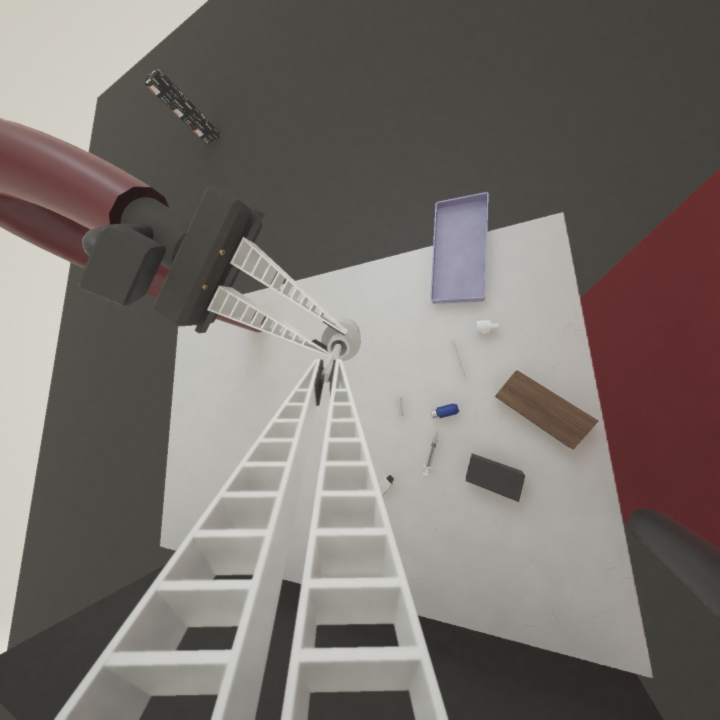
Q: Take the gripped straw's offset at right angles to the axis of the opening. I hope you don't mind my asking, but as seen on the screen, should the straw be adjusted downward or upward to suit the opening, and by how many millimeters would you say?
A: Downward, 4 mm
